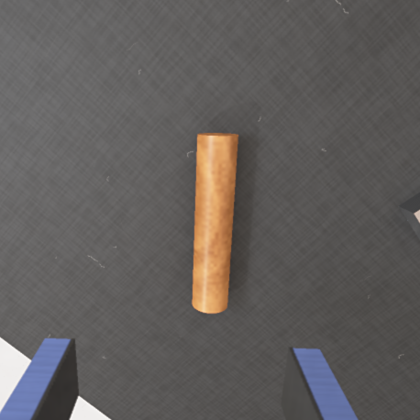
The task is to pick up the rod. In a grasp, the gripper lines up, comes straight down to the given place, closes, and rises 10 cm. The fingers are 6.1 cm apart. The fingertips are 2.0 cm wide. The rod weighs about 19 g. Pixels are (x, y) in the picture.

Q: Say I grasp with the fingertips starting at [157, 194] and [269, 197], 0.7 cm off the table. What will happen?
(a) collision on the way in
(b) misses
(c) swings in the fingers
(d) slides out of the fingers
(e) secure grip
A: e
